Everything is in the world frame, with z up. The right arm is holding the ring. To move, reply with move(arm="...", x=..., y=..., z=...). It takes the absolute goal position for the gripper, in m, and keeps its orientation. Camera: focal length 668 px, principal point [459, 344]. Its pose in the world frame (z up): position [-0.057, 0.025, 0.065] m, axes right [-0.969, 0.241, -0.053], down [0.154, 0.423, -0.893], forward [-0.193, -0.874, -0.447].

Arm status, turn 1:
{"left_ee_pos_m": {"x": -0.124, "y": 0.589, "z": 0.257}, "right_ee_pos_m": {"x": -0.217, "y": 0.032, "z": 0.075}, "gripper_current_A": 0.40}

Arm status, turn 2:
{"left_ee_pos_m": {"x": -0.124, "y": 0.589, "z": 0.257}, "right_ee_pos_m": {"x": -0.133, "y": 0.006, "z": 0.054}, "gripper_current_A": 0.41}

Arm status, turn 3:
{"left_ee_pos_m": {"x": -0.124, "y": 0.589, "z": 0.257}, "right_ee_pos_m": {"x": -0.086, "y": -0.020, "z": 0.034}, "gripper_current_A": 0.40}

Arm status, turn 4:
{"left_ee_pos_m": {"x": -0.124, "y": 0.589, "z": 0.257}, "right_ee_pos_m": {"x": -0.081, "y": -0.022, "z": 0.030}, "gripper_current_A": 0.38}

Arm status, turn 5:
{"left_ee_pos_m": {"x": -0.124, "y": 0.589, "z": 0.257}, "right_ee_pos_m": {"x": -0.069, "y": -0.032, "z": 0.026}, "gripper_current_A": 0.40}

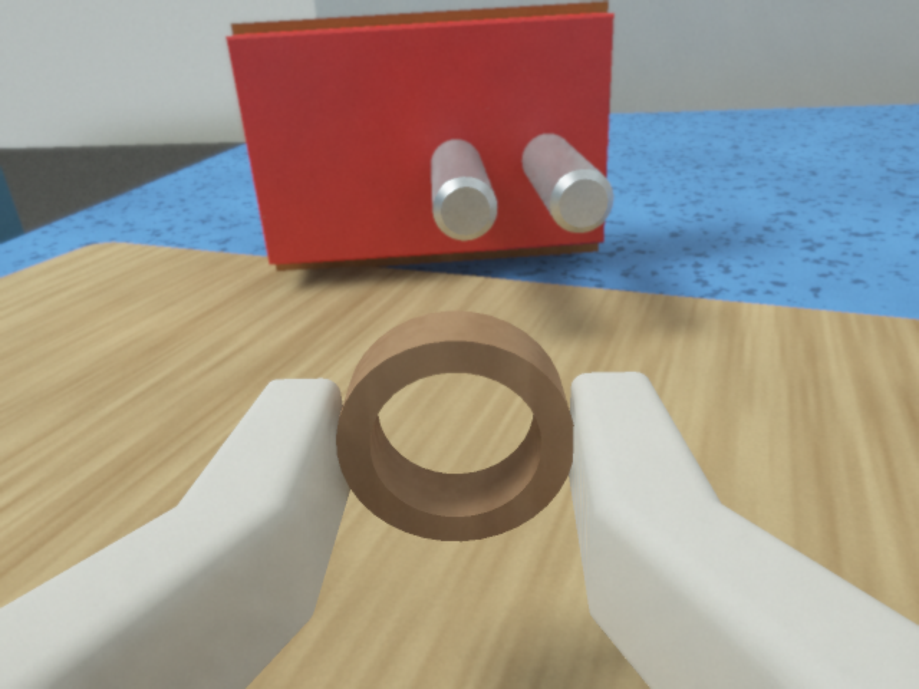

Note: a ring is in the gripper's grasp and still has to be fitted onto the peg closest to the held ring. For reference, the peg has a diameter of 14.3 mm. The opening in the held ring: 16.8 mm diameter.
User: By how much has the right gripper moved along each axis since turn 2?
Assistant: {"x": 0.064, "y": -0.038, "z": -0.028}
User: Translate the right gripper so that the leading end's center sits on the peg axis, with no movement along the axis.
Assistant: move(arm="right", x=-0.074, y=-0.031, z=0.025)
